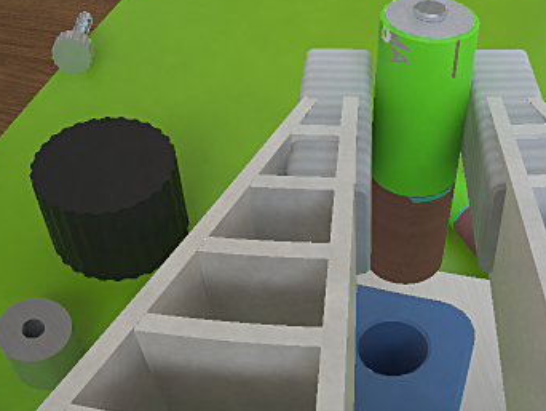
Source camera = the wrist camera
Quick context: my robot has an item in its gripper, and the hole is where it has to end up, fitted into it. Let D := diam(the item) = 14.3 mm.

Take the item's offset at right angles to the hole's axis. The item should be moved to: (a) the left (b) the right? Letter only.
a
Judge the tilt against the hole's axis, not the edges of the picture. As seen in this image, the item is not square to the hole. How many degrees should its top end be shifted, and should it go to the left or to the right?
2 degrees, to the left
